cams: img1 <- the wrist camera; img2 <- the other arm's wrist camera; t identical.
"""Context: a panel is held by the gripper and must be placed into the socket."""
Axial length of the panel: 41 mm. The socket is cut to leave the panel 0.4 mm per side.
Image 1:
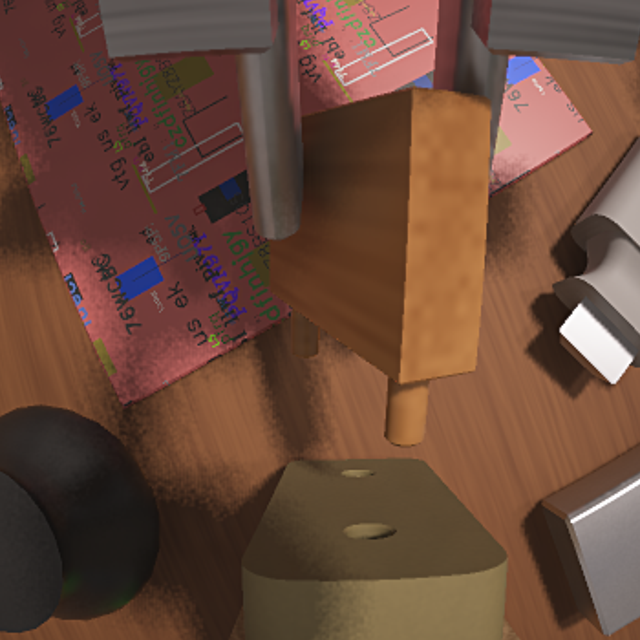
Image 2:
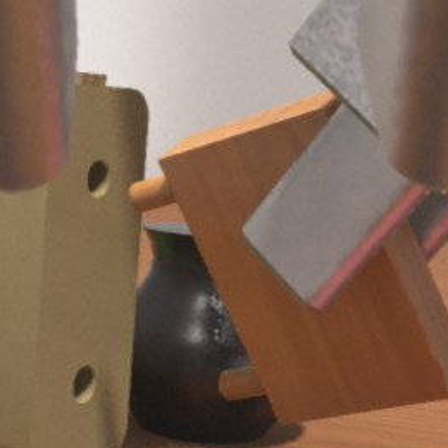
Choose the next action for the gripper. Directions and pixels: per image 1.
Swing the panel's tail end 3 degrees left and 19 degrees farther from the camera, pivoting on its leading end. Roll it 23 degrees clockwise, as seen from its tail end. Move the panel 2.5 mm right. Then guide it straight in.
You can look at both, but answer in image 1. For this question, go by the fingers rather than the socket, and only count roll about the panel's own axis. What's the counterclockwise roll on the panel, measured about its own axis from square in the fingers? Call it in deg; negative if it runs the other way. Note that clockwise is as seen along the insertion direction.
+23
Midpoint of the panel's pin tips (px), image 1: (345, 390)
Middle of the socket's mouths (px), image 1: (362, 496)
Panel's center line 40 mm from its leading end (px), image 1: (355, 119)
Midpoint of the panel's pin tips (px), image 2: (181, 293)
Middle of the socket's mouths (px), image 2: (91, 281)
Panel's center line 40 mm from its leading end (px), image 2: (395, 242)
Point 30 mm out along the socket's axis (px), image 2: (242, 307)
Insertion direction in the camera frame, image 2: [-0.81, -0.08, 0.57]
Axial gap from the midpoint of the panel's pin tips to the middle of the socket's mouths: 16.7 mm
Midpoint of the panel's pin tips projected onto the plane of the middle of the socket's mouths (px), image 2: (100, 280)
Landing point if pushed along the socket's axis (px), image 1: (346, 496)
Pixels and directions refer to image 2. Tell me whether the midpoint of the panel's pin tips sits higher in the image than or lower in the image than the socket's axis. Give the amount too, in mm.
Higher, 0.5 mm
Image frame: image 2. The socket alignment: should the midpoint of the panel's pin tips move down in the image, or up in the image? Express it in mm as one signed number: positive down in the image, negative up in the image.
+0.5
